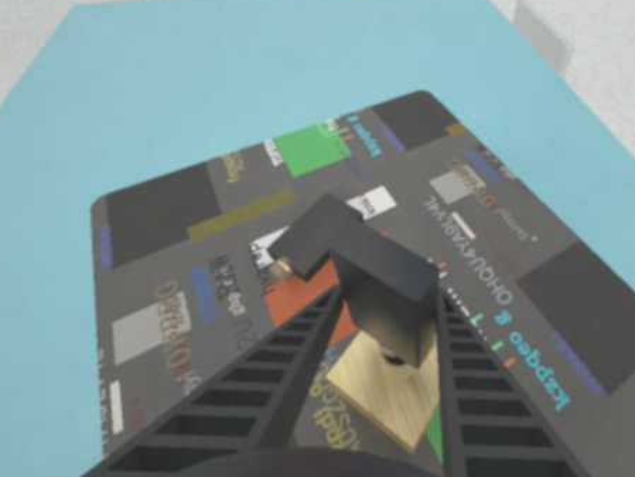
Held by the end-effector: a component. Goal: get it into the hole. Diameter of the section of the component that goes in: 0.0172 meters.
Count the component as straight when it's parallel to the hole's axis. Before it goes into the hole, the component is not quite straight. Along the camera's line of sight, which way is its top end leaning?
Away from the camera

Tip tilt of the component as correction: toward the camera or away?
As correction, the tip should be tilted 3° away from the camera.

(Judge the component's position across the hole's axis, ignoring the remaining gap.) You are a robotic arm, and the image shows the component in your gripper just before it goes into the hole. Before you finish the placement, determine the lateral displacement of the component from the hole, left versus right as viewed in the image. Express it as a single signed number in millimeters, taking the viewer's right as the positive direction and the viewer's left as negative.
-2.7 mm

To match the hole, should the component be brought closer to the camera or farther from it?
Closer
